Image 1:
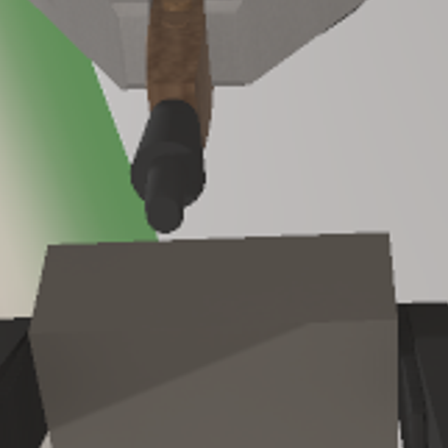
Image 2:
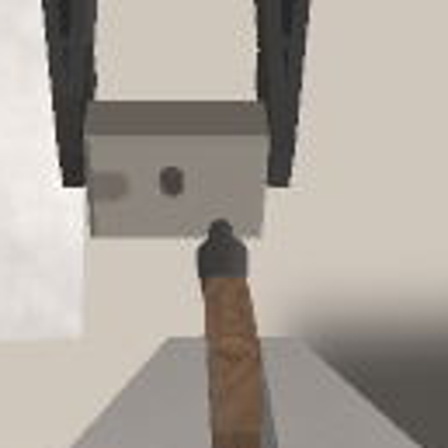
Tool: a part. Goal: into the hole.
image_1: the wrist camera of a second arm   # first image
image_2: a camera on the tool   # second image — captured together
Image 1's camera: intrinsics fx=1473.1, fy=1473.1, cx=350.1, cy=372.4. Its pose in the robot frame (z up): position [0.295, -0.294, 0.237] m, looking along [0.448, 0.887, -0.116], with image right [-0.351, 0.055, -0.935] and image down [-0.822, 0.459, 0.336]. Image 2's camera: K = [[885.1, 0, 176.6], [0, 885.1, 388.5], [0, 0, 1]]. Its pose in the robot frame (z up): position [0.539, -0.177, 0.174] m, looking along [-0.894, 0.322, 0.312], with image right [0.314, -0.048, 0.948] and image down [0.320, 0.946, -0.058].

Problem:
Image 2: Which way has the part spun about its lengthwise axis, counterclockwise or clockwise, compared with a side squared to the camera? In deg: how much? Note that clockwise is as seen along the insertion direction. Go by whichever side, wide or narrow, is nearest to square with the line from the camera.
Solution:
Hard to tell from this view: somewhere between 27° clockwise and 2° counterclockwise. A closer look or another angle would help.
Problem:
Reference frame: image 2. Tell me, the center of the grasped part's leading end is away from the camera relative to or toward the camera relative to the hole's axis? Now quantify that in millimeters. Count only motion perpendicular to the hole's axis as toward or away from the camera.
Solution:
0 mm
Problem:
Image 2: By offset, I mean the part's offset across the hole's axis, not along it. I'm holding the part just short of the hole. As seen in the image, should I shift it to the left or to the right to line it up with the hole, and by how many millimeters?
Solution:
To the left, 9 mm
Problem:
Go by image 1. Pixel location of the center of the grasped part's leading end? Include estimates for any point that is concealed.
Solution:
(163, 215)
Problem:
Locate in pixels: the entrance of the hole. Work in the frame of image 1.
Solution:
(235, 302)
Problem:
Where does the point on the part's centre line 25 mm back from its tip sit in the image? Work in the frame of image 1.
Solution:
(176, 108)
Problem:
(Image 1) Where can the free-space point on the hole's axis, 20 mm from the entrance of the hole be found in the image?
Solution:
(239, 200)
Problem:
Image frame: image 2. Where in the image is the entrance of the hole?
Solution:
(170, 182)
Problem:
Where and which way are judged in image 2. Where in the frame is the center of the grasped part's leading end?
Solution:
(220, 231)
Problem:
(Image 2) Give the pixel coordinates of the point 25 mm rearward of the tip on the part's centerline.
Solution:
(226, 318)
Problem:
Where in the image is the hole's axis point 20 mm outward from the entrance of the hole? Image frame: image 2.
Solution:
(170, 239)
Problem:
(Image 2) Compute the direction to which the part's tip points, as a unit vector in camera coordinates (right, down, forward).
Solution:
[0.00, -0.67, 0.74]
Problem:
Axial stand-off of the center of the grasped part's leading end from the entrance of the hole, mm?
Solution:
17 mm
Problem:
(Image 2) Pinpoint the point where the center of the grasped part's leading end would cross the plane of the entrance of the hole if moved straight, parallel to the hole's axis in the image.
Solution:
(216, 183)
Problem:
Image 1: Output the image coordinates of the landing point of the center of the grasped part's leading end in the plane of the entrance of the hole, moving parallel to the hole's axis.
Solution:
(152, 306)
